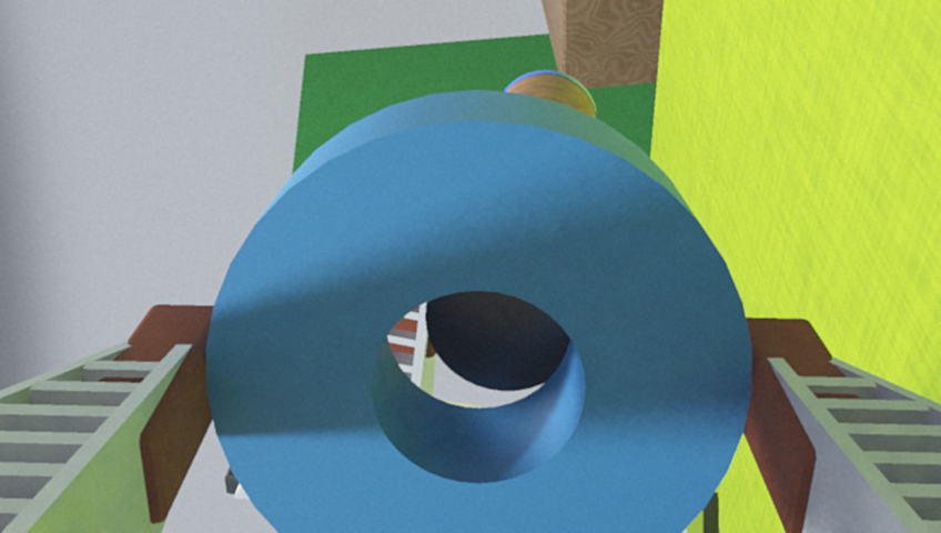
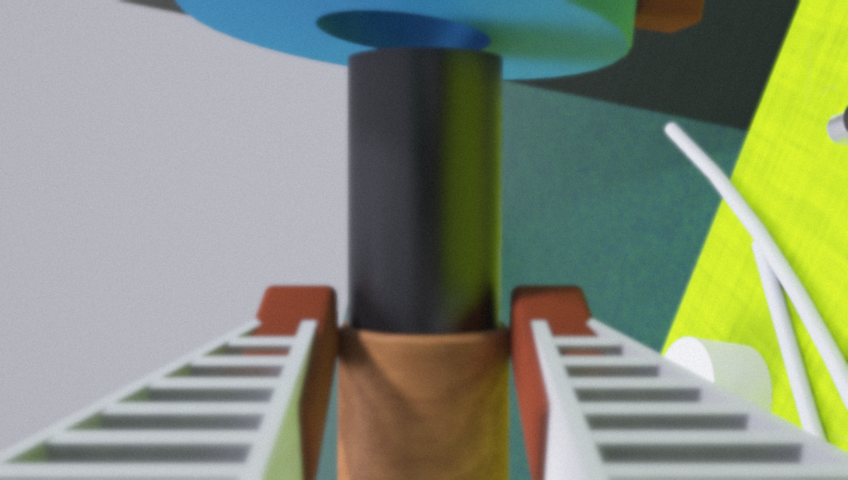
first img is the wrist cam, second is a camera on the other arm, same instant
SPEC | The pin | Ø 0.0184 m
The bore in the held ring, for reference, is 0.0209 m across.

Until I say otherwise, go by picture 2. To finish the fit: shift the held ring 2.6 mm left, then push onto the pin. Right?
Not yet. That move goes the wrong way. Swing the held ring's rear end 6 degrees left and 3 degrees to the near side, pivoting on its leading end. Move the held ring 2.6 mm right. Then push it straight on.
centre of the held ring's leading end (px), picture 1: (479,325)
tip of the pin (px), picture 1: (503,321)
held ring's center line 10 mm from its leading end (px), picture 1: (478,364)
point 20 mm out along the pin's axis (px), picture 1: (485,409)
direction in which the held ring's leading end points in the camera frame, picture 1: [0.02, -0.34, 0.94]
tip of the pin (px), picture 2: (425,59)
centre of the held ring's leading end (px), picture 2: (403,34)
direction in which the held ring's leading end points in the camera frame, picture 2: [-0.10, 0.99, 0.00]
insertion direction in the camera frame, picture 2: [0.00, 1.00, 0.06]
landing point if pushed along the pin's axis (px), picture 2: (403,59)
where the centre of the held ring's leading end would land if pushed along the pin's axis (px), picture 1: (482,313)
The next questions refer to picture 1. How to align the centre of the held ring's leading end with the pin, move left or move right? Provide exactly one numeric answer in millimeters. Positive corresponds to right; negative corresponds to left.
2.6
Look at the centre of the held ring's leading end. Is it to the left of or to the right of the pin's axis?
left
